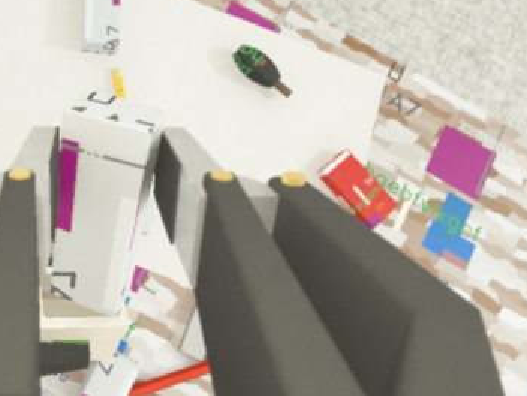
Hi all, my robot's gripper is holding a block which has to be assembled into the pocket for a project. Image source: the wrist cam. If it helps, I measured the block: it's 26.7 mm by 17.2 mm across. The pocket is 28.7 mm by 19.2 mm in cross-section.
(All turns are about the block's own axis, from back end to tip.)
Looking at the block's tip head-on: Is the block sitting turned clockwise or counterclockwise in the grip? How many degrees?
22.6° counterclockwise

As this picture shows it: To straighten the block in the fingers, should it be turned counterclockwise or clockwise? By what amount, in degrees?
22.6° counterclockwise
